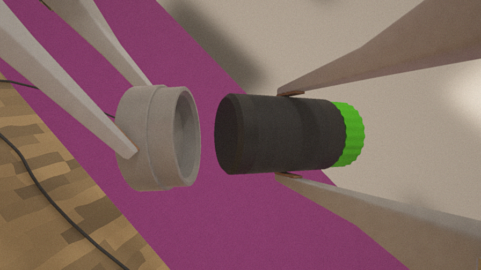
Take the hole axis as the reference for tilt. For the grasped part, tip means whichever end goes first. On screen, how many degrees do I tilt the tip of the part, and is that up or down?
3.1°, down
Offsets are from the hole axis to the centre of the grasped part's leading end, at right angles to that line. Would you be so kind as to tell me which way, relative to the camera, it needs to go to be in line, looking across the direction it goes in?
Away from the camera
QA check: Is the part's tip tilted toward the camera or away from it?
The tip is tilted 26.9° toward the camera.
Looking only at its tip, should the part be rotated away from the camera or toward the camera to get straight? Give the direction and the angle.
Away from the camera, 26.9°
